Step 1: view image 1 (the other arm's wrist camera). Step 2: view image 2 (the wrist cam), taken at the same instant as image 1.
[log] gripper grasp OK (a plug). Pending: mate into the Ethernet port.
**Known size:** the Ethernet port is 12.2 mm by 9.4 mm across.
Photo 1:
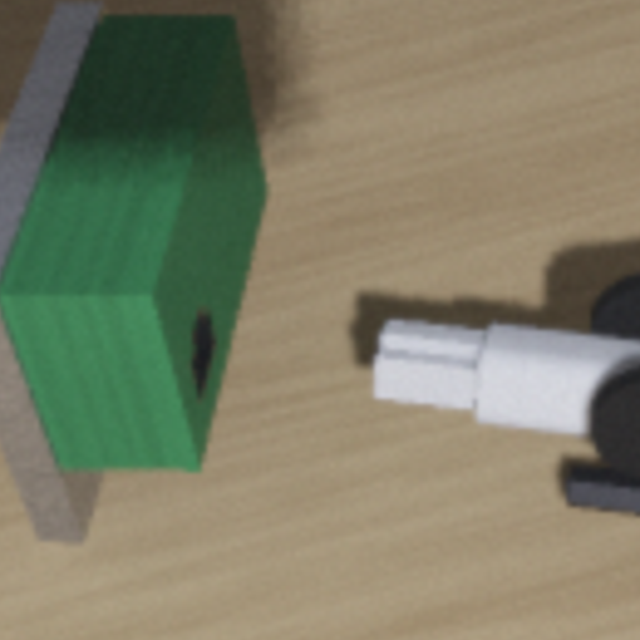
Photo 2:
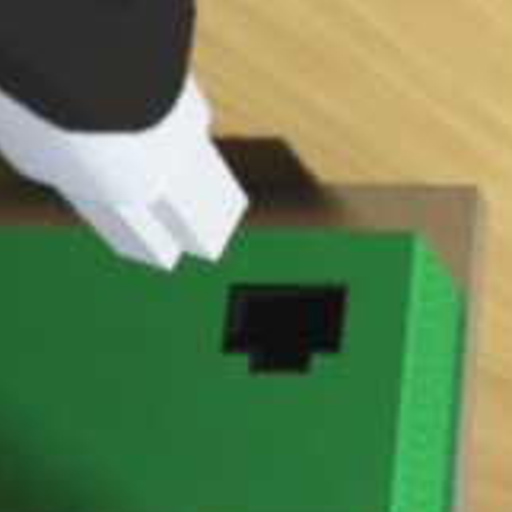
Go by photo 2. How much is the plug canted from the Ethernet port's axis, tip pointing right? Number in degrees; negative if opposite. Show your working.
Tip at (173,212)
10 mm back along its center line: (133,161)
If it were straight, that would be at (121,167)
The difference has a component of 11.0 px right
At about 11.77 px/mm, that's 11.0 / 11.77 = 0.9 mm
Its back end leans asin(0.9 / 10) = 5° that way, so its tip points left
=> -5
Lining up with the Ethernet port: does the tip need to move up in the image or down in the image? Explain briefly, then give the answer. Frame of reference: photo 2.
Tip at (173,212), Ethernet port at (285,318)
Gap along the axis ≈ 26.6 mm
Pushed straight in, it lands at (278,303)
Its miss has a component of 14.9 px up in the image
Scale that way ≈ 8.42 px/mm
Offset = 14.9 / 8.42 = 1.8 mm
=> Down
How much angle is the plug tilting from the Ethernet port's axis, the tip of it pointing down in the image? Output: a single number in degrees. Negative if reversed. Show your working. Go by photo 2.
Tip at (173,212)
10 mm back along its center line: (133,161)
If it were straight, that would be at (121,167)
The difference has a component of 6.7 px up in the image
At about 10.77 px/mm, that's 6.7 / 10.77 = 0.6 mm
Its back end leans asin(0.6 / 10) = 3° that way, so its tip points down in the image
=> 3
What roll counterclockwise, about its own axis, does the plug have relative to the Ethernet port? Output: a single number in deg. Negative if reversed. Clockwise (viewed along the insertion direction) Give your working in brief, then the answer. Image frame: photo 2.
Across its tip, its midline runs from (150,252) to (195,173)
Matched to the Ethernet port, that would run from (165,255) to (180,170)
So it's rolled about 17° clockwise
=> -17
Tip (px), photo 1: (383,359)
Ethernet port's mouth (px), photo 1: (203,353)
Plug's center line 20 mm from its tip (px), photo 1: (515,376)
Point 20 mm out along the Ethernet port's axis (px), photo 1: (336,355)
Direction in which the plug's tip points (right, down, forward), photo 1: [-0.99, -0.13, 0.08]
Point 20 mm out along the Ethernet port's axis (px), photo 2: (211,255)
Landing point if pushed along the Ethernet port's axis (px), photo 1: (206,357)
